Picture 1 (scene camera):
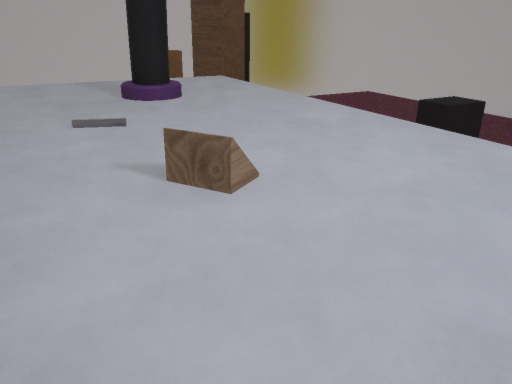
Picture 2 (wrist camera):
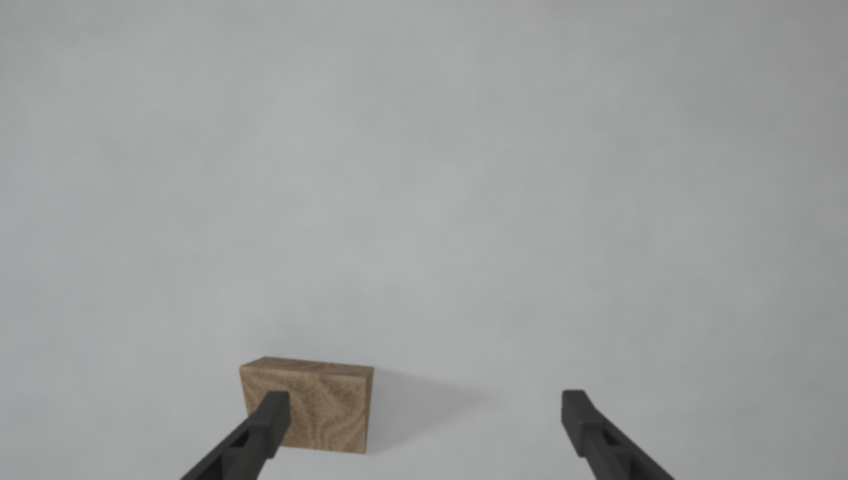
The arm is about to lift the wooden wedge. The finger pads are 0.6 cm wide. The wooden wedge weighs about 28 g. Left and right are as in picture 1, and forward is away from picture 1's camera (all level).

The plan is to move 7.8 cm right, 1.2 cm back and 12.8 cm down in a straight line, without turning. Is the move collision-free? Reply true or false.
false
